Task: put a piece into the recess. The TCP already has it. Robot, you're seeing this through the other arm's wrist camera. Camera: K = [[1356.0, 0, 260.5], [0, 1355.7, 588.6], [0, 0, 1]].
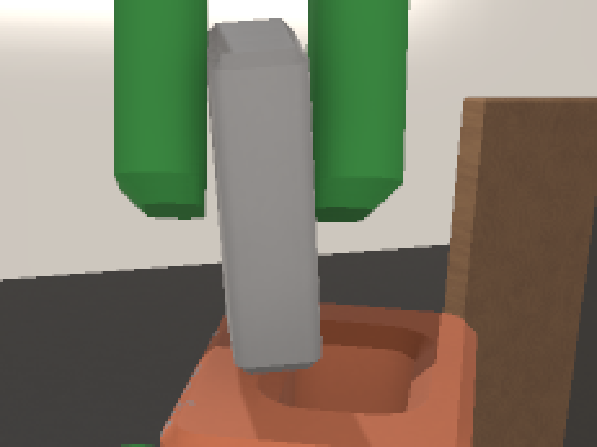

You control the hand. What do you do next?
Swing the piece's back end 5° to the right and 2° away from the viewer, pivoting on its tip. Twist it 13° clockwise, as seen from its back end. Shift the piece 6.6 mm to the right and 1.9 mm toward the viewer. Then push it straight in.
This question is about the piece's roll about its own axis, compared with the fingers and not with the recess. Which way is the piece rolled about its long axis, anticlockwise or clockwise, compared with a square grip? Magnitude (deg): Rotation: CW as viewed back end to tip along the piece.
anticlockwise, 3°
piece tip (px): (272, 343)
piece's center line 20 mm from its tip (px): (257, 101)
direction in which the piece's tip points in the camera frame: [0.07, 0.84, 0.54]
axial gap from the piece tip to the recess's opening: 0.8 mm
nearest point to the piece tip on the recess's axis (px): (350, 354)
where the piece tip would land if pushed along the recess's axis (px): (272, 352)
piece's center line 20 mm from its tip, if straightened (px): (281, 99)
